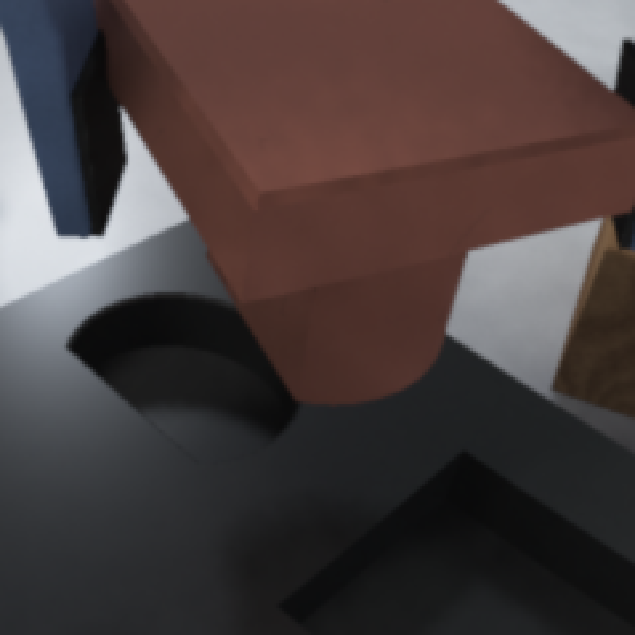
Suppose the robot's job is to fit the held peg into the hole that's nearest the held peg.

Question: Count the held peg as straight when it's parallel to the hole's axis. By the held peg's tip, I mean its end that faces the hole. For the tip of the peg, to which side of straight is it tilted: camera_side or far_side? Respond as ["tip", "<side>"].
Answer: ["tip", "far_side"]

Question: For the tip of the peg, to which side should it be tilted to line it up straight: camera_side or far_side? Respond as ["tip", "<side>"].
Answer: ["tip", "camera_side"]

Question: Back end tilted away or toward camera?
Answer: toward

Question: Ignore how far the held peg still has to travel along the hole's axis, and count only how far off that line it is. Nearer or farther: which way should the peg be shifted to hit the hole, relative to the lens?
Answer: Farther

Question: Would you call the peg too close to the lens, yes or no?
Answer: Yes

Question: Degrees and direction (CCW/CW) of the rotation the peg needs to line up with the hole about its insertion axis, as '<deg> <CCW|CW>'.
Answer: 21 CCW

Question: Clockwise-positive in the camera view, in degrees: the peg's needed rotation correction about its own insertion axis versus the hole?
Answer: -21°

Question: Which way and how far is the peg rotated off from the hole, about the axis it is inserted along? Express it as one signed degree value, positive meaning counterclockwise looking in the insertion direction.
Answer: -21°

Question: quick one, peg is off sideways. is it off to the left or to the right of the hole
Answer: to the right

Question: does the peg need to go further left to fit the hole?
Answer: yes

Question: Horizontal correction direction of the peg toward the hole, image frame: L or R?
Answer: L
